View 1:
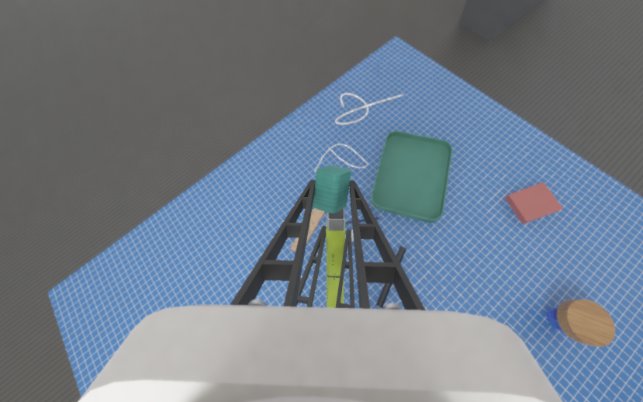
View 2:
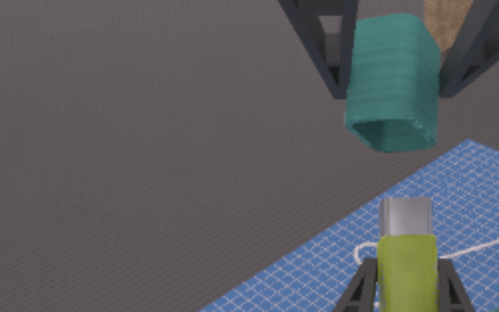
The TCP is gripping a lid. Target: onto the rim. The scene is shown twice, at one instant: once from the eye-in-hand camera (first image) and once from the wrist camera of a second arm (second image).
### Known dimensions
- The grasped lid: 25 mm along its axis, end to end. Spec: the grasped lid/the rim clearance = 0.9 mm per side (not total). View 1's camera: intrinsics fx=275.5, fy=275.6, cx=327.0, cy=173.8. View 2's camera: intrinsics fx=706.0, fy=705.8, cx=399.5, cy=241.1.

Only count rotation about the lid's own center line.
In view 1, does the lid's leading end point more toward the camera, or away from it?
away
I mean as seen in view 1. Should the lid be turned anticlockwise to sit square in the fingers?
yes
